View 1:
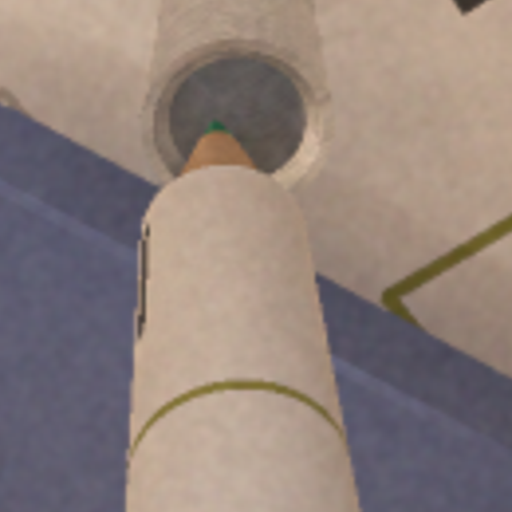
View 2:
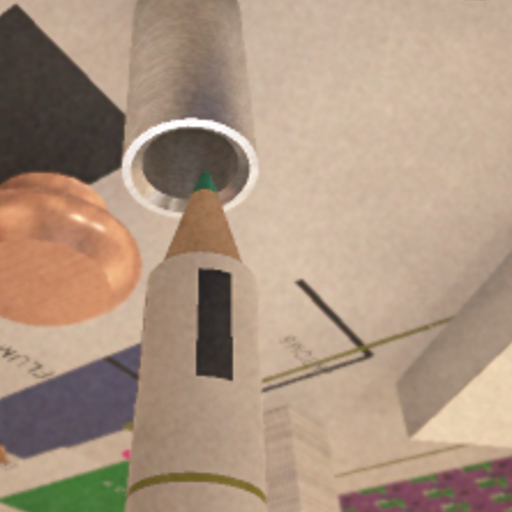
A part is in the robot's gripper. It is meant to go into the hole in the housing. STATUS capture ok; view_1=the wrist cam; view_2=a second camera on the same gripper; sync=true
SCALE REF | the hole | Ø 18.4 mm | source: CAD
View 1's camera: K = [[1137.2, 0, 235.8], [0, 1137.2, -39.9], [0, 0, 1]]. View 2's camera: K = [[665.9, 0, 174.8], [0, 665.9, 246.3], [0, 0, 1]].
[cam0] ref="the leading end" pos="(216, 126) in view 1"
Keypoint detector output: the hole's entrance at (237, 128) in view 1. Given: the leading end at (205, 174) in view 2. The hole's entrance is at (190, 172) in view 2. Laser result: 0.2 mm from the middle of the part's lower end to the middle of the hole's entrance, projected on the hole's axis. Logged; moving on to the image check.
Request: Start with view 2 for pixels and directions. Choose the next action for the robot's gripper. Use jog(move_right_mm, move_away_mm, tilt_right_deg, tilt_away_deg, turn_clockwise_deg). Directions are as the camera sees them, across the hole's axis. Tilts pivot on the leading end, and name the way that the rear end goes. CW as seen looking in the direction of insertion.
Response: jog(-2.8, -0.4, 3, 0, 0)
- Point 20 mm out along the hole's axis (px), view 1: (237, 208)
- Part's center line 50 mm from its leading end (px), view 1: (233, 385)
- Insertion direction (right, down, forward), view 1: [0.00, -0.32, 0.95]
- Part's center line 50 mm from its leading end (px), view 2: (198, 425)
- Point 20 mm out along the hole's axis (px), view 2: (191, 255)
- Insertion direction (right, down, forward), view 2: [0.00, -0.77, 0.64]
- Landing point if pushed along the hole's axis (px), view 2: (205, 174)
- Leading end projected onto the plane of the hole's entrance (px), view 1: (216, 125)
